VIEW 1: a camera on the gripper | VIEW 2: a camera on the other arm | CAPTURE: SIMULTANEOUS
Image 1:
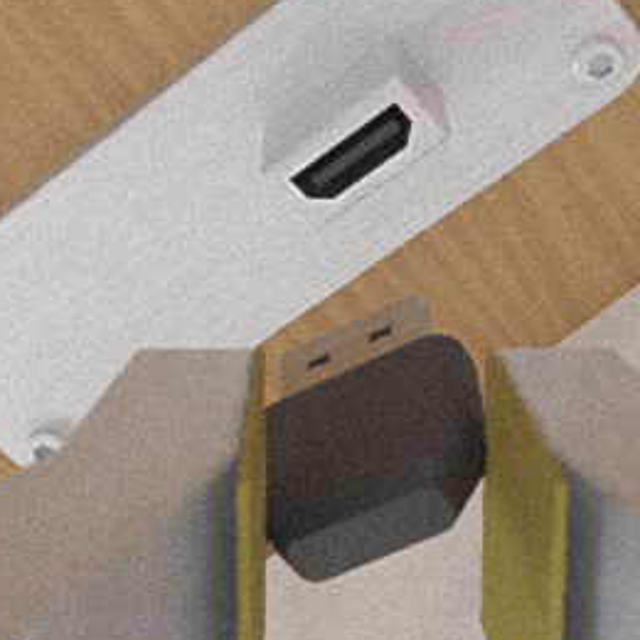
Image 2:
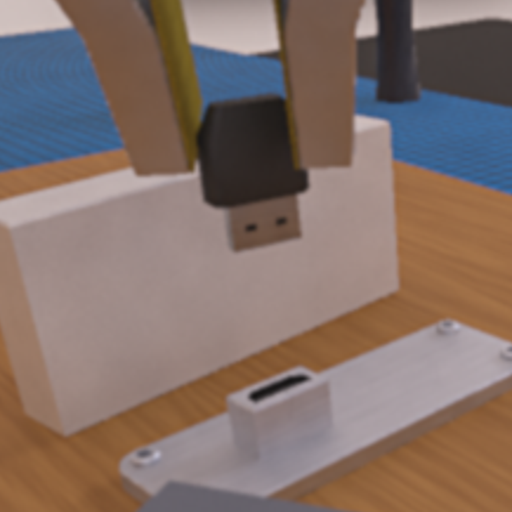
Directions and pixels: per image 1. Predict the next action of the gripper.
Roll the gripped plug 11° anticlockwise, as seen from its tail end. Shift the gripped plug 0.8 mm to the right and 4.0 mm toward the viewer. Then guide it straight in.
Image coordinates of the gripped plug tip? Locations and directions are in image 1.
[359, 339]
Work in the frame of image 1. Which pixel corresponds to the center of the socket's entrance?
[355, 157]
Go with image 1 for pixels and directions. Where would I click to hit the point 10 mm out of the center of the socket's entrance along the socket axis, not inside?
[358, 201]
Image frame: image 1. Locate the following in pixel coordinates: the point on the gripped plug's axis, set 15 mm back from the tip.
[365, 441]
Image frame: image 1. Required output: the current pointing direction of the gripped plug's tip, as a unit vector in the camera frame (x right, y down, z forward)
[0.00, -0.49, 0.87]
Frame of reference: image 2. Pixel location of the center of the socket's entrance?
[278, 387]
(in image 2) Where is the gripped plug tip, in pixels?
[264, 243]
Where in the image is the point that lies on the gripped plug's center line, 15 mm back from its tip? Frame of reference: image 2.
[254, 164]
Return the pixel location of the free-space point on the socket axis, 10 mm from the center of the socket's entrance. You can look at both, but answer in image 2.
[272, 342]
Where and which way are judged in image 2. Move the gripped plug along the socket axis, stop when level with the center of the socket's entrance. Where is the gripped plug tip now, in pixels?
[281, 377]
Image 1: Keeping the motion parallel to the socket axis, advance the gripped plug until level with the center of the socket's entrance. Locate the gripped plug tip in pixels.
[350, 190]
